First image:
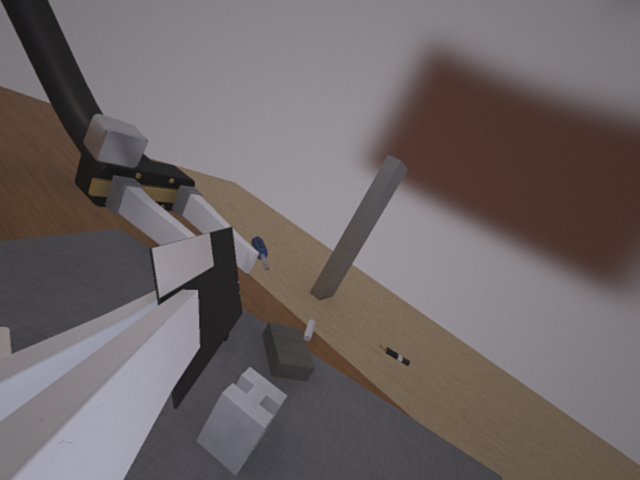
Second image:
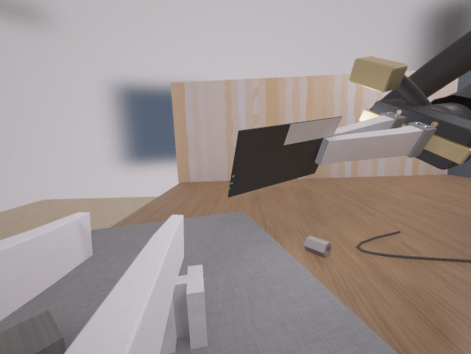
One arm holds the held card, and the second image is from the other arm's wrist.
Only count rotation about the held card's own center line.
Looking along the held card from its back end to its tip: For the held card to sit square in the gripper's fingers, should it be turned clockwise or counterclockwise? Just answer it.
clockwise
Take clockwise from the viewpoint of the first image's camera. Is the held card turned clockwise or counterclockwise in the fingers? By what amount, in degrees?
6 degrees counterclockwise
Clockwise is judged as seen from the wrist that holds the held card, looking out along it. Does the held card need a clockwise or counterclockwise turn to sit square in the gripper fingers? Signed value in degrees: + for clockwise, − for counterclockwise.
6
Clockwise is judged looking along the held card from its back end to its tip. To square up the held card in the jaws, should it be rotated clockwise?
yes
